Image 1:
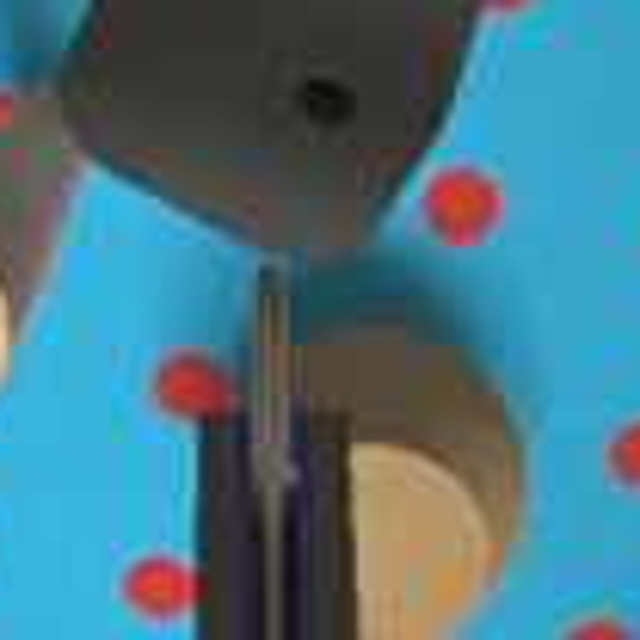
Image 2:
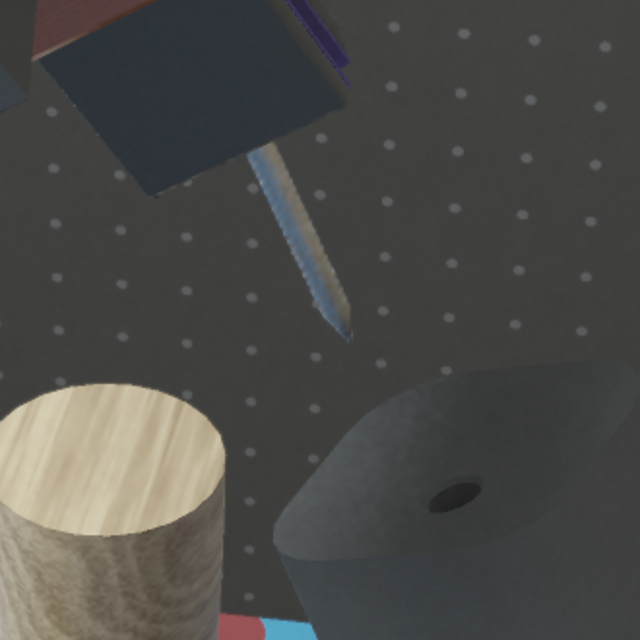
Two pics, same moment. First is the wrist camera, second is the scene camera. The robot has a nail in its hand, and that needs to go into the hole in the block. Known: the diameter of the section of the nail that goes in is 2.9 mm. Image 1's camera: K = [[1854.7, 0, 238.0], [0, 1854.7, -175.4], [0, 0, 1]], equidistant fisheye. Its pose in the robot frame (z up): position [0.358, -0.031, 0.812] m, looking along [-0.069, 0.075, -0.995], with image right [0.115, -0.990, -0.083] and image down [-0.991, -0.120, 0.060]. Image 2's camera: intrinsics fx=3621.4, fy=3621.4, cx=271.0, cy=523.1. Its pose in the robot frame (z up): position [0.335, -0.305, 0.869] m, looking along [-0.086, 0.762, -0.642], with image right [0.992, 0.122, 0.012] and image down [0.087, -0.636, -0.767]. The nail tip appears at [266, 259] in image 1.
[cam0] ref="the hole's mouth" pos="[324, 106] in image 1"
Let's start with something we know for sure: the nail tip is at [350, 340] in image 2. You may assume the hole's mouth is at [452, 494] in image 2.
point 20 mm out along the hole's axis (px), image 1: [268, 237]
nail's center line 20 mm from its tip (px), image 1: [269, 414]
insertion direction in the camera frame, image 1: [0.27, -0.43, 0.86]
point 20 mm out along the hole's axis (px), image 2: [379, 321]
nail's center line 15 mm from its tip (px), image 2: [297, 228]
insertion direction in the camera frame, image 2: [0.37, 0.82, 0.43]
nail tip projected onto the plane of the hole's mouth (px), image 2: [418, 501]
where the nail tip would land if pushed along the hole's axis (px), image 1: [318, 136]

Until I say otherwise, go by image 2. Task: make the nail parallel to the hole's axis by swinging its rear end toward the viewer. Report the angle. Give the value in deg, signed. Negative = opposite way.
-15.9

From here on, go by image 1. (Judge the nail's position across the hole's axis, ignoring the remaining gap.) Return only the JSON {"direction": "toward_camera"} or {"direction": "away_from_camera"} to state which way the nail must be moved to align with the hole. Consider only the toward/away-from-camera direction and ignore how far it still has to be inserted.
{"direction": "toward_camera"}

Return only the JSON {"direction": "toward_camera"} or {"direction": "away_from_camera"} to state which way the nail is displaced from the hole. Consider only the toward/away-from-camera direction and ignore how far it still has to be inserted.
{"direction": "away_from_camera"}
